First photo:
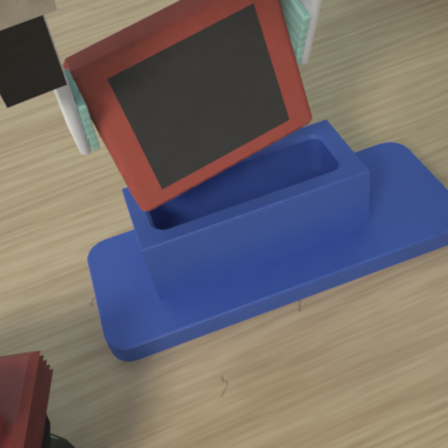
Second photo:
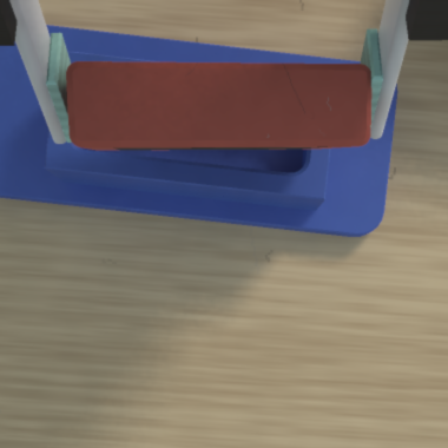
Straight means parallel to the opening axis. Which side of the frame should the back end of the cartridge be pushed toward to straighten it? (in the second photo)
Left
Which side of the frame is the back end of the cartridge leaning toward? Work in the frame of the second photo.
Right
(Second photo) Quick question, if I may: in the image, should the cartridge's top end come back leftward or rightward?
It should come back 6.2° leftward.
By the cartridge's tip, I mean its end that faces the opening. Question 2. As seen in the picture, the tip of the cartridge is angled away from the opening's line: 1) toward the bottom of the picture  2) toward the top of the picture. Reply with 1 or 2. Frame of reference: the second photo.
2
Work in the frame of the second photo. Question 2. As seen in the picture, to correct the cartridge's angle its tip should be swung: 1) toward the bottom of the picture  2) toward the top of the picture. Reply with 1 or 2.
1
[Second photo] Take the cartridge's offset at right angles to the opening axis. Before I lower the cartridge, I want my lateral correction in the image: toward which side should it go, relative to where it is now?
The left.
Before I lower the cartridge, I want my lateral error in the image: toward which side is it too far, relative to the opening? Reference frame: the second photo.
The right.
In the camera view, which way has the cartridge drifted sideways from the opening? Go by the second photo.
To the right
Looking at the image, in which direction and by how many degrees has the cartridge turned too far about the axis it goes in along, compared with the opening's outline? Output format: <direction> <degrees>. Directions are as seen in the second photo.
counterclockwise 7.4
